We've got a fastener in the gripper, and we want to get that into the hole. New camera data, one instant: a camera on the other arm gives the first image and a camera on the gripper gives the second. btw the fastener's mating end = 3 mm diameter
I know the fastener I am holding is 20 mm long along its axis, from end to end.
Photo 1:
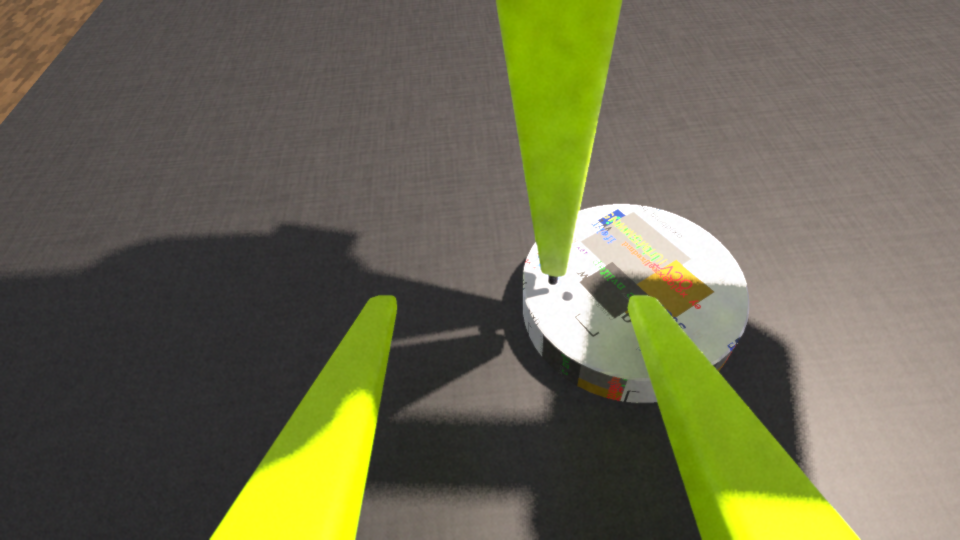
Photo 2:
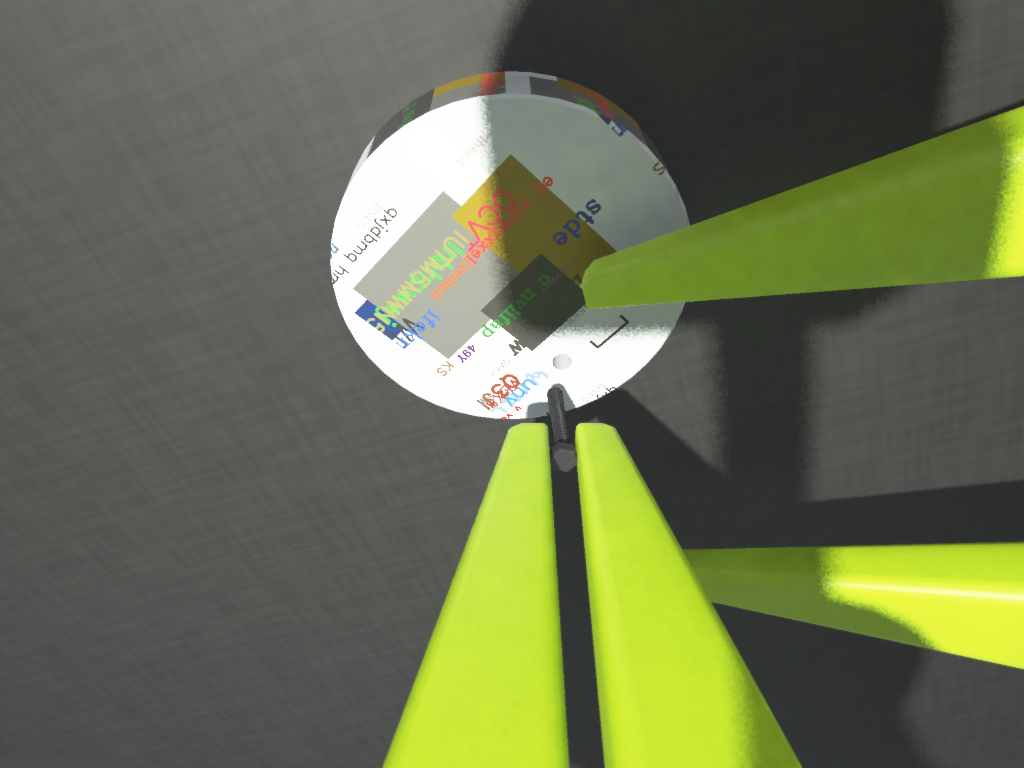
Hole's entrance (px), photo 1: (566, 296)
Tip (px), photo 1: (552, 281)
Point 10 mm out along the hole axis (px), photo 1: (569, 274)
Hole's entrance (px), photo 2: (562, 361)
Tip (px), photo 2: (554, 392)
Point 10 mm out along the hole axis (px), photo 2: (565, 393)
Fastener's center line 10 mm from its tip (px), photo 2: (558, 425)
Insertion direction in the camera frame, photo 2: [-0.02, -0.59, 0.81]
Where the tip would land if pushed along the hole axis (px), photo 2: (553, 381)
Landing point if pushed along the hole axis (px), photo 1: (552, 289)
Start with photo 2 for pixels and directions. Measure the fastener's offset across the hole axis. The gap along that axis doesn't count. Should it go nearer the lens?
Yes
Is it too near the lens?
No
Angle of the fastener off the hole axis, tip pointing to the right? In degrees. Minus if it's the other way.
-1
